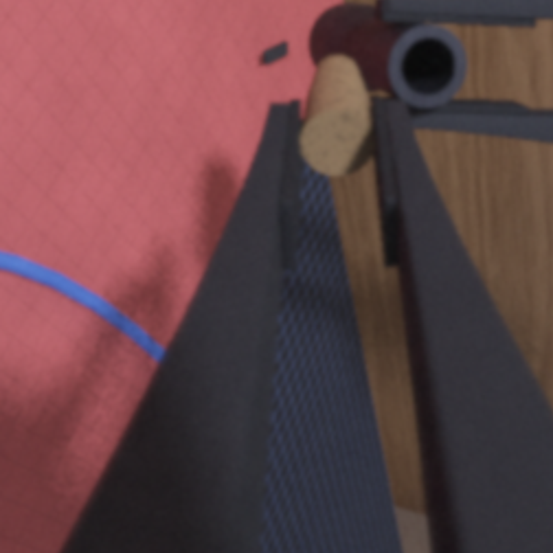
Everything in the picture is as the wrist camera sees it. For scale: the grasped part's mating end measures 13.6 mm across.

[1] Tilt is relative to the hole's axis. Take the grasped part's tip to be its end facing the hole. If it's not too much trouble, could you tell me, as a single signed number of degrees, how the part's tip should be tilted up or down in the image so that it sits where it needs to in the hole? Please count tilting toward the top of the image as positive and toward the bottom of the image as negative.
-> -20°
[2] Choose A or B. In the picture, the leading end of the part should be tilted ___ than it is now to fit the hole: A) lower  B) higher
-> A
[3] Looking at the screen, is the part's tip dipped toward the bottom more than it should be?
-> No
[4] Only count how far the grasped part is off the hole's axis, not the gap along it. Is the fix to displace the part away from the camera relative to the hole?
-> Yes
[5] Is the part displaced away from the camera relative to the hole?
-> No
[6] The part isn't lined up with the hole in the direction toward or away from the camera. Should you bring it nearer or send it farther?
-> Farther
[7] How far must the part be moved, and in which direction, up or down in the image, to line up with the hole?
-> 9.2 mm up
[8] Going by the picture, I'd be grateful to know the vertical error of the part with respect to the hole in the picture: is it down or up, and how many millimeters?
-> Down, 9.2 mm
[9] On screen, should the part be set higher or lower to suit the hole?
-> higher
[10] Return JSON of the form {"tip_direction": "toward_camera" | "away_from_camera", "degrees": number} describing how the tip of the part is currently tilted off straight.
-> {"tip_direction": "away_from_camera", "degrees": 7}
